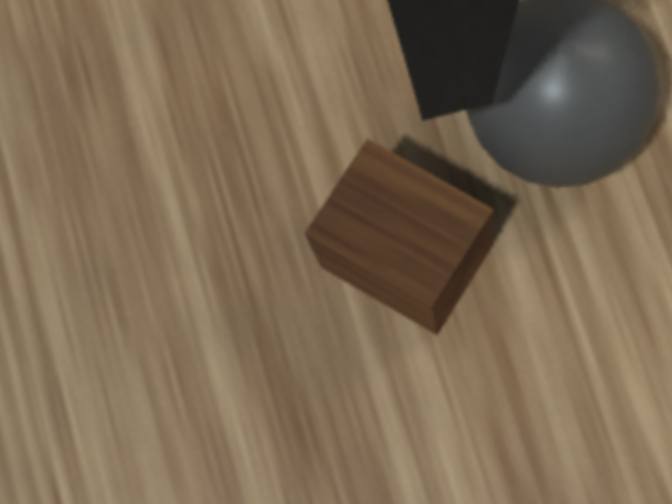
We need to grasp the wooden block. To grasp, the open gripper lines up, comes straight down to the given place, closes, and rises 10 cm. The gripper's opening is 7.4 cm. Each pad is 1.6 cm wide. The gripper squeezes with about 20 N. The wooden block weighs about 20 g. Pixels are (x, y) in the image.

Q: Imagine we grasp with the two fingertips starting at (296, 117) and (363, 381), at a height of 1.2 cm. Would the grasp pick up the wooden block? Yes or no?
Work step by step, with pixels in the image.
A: Way in: clear.
The fingers overlap it by 1.9 cm from their tips.
They meet a corner or a slope.
That's too steep for friction to hold.
Answer: No
